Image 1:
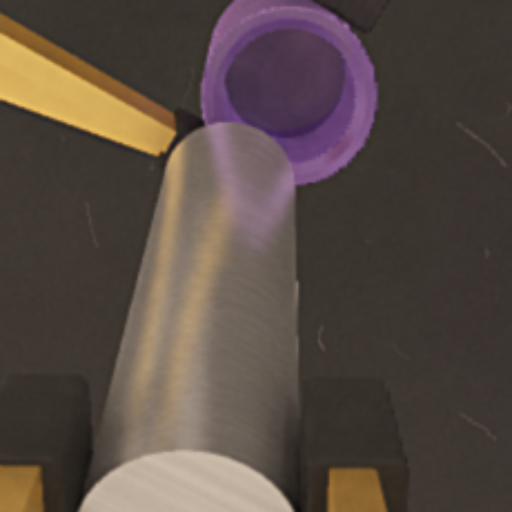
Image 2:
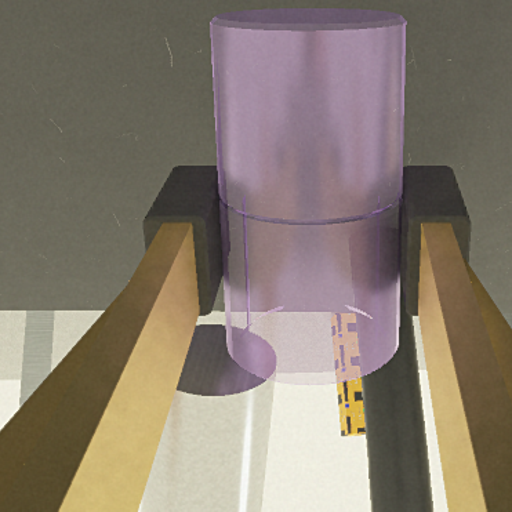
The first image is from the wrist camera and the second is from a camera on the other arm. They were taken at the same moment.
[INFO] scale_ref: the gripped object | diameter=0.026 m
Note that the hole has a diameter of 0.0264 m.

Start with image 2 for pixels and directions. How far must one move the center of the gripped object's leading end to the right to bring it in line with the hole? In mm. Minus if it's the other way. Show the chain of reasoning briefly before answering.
Tip at (212, 357), hole at (313, 339)
Gap along the axis ≈ 3.1 mm
Pushed straight in, it lands at (212, 343)
Its miss has a component of 101.3 px to the left
Scale that way ≈ 4.97 px/mm
Offset = 101.3 / 4.97 = 20.4 mm
Final answer: 20.4

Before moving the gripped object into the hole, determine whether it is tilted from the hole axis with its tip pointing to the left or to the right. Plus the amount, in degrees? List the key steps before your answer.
Tip at (212, 357)
30 mm back along its center line: (204, 477)
If it were straight, that would be at (220, 481)
The difference has a component of 16.3 px to the left
At about 4.72 px/mm, that's 16.3 / 4.72 = 3.5 mm
Its rear end leans asin(3.5 / 30) = 7° that way, so its tip points to the right
Final answer: 7 degrees right

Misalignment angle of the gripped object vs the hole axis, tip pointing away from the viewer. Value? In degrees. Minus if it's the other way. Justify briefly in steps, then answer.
Tip at (212, 357)
30 mm back along its center line: (204, 477)
If it were straight, that would be at (220, 481)
The difference has a component of 4.8 px away from the viewer
At about 3.1 px/mm, that's 4.8 / 3.1 = 1.5 mm
Its rear end leans asin(1.5 / 30) = 3° that way, so its tip points toward the viewer
Final answer: -3

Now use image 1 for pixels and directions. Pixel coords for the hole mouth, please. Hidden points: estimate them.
(289, 99)

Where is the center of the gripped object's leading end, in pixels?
(229, 186)

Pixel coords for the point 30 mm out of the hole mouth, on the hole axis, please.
(295, 126)

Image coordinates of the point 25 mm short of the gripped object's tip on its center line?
(223, 233)

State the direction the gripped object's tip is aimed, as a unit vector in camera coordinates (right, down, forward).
[0.01, -0.50, 0.87]

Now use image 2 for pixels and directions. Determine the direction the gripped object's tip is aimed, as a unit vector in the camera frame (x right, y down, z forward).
[0.12, -0.94, -0.33]

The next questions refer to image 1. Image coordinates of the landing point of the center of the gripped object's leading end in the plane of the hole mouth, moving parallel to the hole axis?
(229, 182)
